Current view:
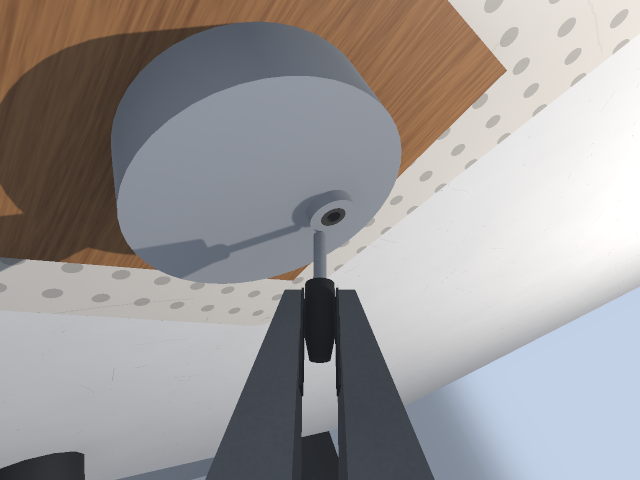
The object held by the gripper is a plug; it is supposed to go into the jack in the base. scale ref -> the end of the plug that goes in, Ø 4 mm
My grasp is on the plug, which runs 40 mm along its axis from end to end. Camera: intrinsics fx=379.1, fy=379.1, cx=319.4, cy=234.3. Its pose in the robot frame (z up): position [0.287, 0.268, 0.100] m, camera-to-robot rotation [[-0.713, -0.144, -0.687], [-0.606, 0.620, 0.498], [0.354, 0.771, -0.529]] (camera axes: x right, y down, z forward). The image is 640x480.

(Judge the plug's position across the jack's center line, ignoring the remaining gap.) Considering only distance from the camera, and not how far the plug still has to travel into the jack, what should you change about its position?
Move it closer to the camera
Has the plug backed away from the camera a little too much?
Yes
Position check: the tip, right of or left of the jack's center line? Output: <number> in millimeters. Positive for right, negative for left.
-6.1
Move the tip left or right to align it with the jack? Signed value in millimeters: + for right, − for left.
6.1
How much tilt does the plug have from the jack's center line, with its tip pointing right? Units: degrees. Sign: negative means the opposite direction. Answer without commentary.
20
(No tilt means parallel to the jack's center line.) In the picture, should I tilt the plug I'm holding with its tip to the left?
Yes
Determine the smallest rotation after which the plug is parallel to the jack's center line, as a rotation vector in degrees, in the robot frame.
[14, -15, 0]
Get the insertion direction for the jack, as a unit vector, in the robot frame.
[0.00, 0.00, -1.00]
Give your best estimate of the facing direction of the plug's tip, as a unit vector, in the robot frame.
[-0.26, -0.25, -0.94]
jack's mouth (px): (333, 217)
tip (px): (319, 233)
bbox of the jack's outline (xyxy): [326, 212, 340, 222]
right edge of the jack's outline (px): (340, 213)
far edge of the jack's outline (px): (335, 220)
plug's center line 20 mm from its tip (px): (319, 290)
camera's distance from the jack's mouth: 11.9 cm
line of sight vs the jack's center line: 57°
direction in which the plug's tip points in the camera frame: [0.00, -0.84, 0.55]
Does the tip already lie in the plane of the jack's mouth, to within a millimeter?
yes
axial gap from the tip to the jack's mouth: 0.6 mm
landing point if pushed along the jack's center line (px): (319, 231)
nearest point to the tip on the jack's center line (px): (334, 218)
